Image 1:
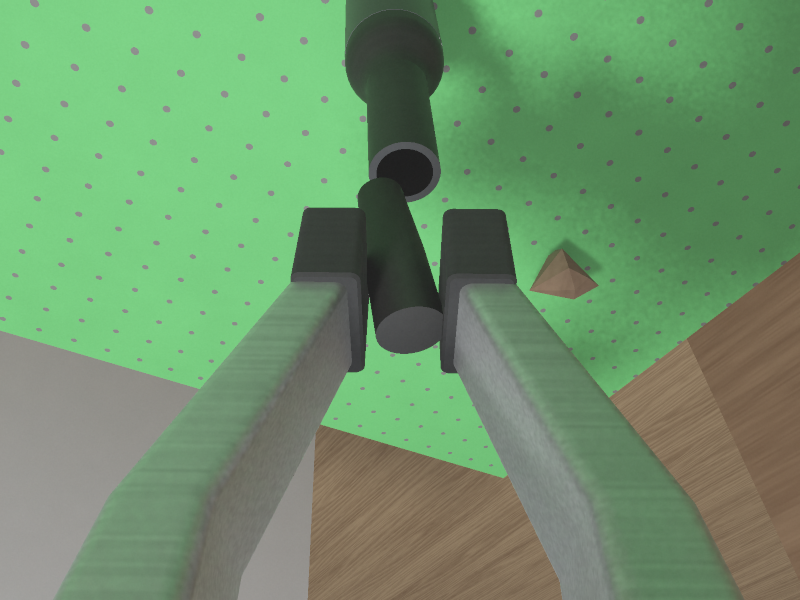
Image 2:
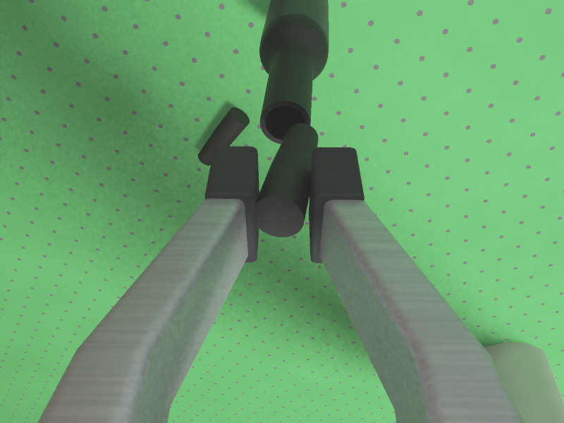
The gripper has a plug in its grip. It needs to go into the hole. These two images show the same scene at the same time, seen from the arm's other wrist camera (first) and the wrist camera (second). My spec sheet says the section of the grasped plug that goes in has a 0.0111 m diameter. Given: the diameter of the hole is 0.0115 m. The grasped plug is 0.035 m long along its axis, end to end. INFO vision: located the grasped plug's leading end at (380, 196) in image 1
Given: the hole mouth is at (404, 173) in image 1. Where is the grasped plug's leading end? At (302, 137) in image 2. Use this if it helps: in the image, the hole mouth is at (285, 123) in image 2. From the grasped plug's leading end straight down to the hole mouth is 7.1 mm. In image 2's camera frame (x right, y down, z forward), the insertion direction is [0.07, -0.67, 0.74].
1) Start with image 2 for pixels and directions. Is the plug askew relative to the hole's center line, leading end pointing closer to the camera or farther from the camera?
farther

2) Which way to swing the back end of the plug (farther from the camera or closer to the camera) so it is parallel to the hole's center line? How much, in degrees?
2° farther

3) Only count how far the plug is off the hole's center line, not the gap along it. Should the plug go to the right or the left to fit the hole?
It should go to the left.

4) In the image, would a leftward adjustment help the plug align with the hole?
Yes

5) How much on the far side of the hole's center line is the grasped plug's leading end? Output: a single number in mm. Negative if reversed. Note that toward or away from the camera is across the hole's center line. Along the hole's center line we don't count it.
-0.5

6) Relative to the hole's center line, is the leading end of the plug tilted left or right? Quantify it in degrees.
7° right

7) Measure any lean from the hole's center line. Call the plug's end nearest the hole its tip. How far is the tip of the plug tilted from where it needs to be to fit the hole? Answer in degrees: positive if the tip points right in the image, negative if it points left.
+7°
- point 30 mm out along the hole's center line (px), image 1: (414, 274)
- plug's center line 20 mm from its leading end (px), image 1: (396, 267)
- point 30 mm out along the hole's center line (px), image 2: (277, 190)
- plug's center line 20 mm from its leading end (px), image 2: (289, 179)
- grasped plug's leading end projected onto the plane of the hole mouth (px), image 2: (303, 123)
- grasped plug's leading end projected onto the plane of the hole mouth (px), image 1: (379, 174)
